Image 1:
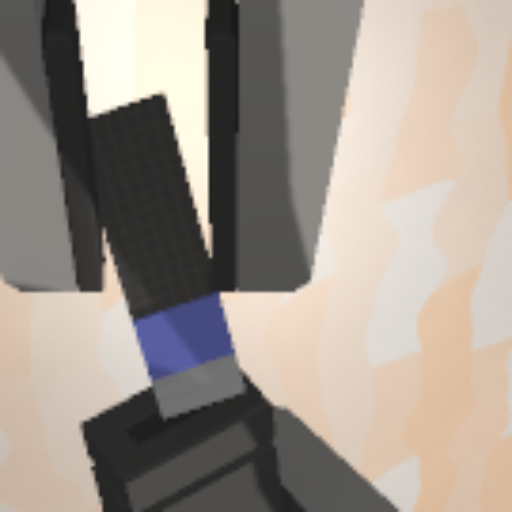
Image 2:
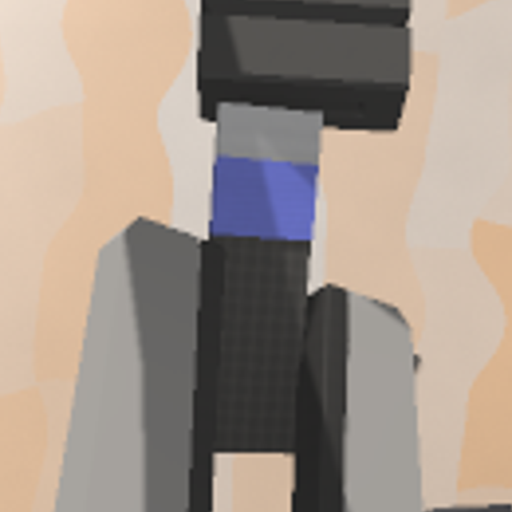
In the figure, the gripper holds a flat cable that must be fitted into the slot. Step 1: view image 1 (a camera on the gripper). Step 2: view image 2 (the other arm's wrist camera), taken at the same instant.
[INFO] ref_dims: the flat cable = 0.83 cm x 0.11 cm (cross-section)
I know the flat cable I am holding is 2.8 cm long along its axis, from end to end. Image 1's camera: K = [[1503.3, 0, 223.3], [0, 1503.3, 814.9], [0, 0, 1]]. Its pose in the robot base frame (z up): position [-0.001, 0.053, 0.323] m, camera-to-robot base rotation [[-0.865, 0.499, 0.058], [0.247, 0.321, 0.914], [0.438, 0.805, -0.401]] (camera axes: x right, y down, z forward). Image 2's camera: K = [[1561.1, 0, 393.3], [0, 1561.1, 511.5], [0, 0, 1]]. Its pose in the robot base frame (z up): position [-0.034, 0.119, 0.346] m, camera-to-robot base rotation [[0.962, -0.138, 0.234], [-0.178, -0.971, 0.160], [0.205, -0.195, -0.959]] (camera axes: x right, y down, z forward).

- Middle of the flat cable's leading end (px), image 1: (203, 403)
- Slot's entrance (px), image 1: (175, 411)
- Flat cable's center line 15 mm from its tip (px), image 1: (159, 252)
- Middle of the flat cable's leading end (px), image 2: (271, 107)
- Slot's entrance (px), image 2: (301, 106)
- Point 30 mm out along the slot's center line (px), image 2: (290, 478)
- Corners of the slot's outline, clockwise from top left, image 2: (240, 96), (363, 103), (360, 115), (240, 108)
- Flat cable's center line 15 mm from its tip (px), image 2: (256, 299)
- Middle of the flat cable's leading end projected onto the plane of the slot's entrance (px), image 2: (271, 96)
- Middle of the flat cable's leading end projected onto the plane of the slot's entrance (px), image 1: (204, 409)
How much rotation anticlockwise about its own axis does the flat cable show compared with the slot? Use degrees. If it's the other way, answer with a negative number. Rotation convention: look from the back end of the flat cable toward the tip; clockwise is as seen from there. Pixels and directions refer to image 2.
-16
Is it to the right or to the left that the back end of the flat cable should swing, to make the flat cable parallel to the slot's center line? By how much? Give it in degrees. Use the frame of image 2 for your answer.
3° right
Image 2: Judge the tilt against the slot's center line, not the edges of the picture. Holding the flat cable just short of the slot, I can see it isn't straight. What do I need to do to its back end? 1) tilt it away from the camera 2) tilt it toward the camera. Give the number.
2
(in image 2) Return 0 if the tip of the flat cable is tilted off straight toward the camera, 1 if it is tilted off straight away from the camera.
0
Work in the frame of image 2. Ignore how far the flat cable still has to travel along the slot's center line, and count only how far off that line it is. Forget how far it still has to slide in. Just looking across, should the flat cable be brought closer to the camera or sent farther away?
farther away
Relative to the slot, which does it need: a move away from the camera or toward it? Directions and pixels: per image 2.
away
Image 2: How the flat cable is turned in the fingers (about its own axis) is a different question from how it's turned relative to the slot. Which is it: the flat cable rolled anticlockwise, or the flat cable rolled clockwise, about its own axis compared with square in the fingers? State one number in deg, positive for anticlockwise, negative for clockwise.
12
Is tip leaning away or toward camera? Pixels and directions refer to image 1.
toward
